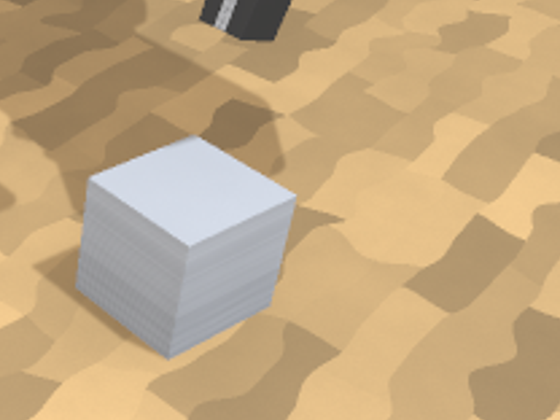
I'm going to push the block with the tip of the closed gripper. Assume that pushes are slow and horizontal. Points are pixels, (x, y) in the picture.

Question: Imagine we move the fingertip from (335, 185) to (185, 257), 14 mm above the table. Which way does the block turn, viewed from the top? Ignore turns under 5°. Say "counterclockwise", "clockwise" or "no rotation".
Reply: no rotation

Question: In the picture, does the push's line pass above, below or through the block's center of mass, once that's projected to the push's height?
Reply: Through it

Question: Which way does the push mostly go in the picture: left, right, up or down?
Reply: left
